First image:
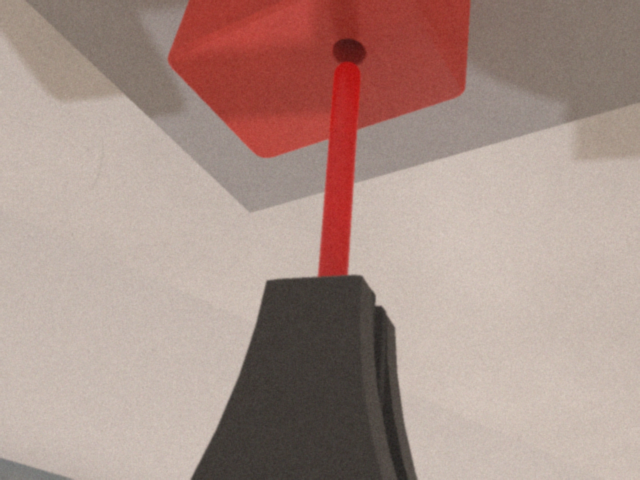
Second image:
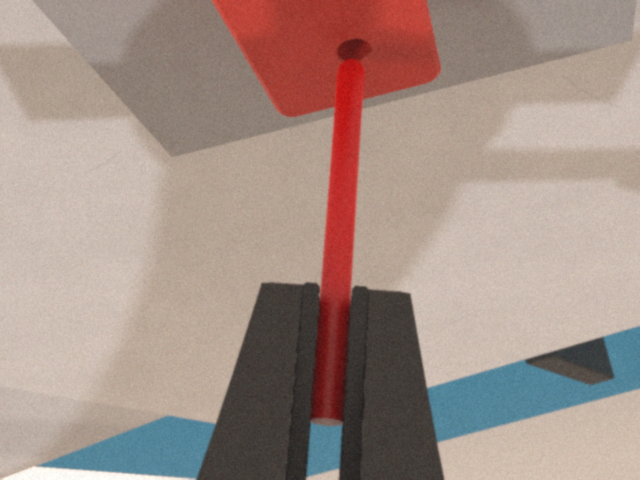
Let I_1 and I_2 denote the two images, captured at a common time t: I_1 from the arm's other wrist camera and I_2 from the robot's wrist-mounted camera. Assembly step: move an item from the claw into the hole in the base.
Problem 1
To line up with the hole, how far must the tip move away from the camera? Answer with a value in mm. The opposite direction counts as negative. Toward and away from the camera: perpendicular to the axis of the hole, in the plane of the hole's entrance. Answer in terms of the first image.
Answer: -1
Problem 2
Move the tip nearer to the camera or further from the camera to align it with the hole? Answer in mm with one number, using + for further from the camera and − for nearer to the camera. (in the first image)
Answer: -1
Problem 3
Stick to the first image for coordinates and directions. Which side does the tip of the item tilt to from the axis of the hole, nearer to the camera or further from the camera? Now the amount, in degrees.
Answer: nearer, 8.5°
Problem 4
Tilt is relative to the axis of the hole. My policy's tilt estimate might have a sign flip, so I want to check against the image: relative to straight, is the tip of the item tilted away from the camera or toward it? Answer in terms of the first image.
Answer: The tip is tilted toward the camera.
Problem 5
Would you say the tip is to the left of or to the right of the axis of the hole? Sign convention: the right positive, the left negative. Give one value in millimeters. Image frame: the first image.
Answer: 0
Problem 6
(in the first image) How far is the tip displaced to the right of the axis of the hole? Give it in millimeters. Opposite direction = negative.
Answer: 0
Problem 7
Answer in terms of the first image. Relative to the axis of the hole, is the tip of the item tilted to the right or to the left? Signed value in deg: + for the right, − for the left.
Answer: -5.1
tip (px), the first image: (348, 64)
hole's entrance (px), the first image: (348, 52)
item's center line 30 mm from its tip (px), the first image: (335, 242)
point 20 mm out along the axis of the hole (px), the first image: (330, 150)
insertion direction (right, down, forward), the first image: [0.15, -0.82, 0.56]
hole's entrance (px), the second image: (353, 51)
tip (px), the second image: (351, 62)
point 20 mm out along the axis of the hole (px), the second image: (370, 161)
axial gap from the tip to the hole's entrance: 2 mm
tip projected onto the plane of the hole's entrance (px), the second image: (350, 51)
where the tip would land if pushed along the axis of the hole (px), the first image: (349, 55)
